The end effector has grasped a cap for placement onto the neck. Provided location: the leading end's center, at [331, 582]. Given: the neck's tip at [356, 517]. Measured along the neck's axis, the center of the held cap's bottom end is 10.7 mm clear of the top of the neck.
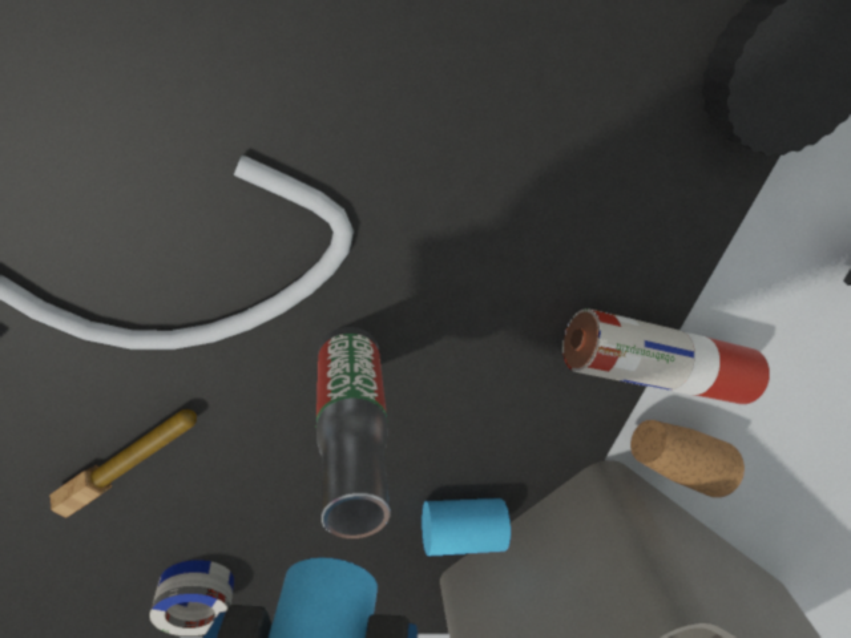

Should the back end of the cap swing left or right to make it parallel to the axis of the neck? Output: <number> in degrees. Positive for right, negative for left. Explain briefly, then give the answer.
Leading end at [331, 582]
10 mm back along its center line: [322, 628]
If it were straight, that would be at [331, 626]
The difference has a component of 9.9 px left
At about 4.91 px/mm, that's 9.9 / 4.91 = 2.0 mm
Its back end leans asin(2.0 / 10) = 12° that way, so its leading end points right
=> +12

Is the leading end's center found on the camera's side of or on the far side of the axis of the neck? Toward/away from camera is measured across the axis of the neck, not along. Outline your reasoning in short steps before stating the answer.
Leading end at [331, 582], neck at [356, 517]
Gap along the axis ≈ 10.7 mm
Pushed straight on, it lands at [331, 540]
Its miss has a component of 20.8 px away from the camera
Scale that way ≈ 2.7 px/mm
Offset = 20.8 / 2.7 = 7.7 mm
=> far side

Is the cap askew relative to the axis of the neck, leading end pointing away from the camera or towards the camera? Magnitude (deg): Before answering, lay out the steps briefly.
If it were straight, the cap would be seen about 58° from end-on
It's seen about 63° from end-on
Its back end leans 63 - 58 = 5° away from the camera, so its leading end points towards the camera
=> 5° towards

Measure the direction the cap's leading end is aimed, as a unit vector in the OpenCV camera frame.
[0.06, -0.60, 0.79]

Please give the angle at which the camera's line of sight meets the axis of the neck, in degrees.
52

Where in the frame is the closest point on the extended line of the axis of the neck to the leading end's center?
[358, 558]
